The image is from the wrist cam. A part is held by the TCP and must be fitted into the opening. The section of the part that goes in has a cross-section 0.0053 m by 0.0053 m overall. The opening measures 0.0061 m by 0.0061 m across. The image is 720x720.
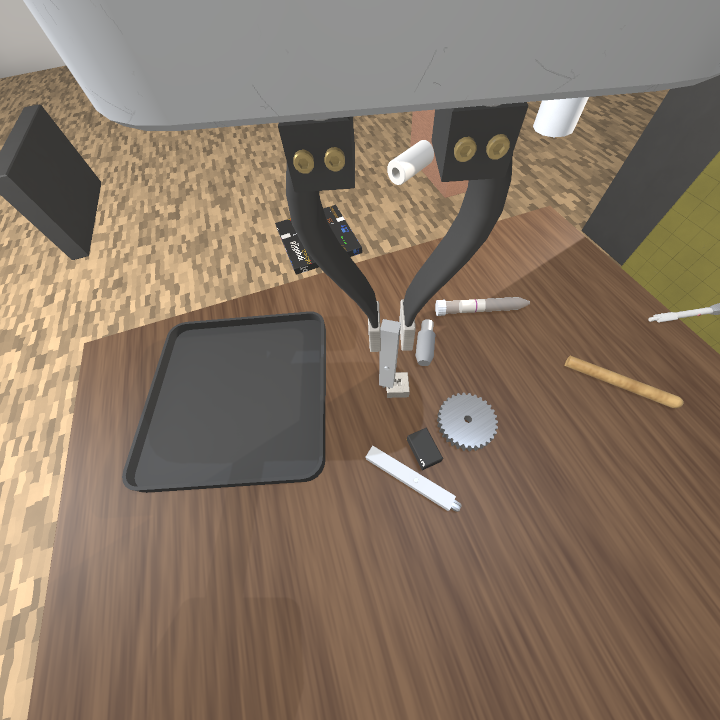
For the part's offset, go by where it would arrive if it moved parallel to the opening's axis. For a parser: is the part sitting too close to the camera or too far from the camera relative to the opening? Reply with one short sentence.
It is too close to the camera.
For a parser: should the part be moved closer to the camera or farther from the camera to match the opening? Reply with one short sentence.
It should be moved farther from the camera.
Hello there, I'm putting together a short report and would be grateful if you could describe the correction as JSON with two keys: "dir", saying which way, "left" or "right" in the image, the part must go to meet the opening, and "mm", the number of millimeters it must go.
{"dir": "right", "mm": 8}
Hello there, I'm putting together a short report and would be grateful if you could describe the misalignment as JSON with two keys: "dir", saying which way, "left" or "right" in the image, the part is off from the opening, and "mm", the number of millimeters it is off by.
{"dir": "left", "mm": 8}
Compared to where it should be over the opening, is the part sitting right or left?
left
